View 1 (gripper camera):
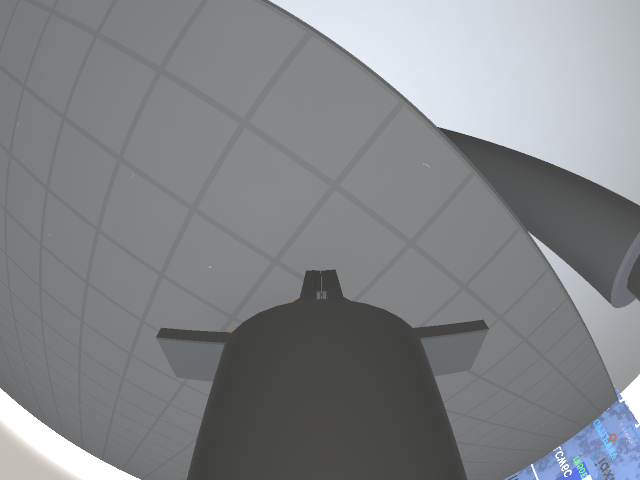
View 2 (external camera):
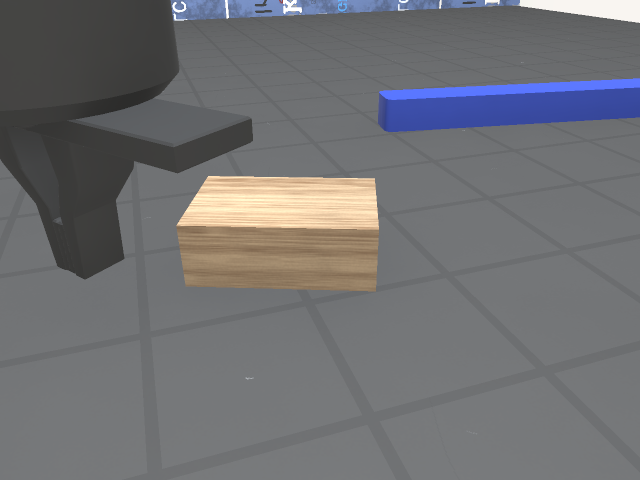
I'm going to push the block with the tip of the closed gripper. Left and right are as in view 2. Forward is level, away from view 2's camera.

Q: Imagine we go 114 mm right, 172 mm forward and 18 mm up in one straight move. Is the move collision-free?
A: No.
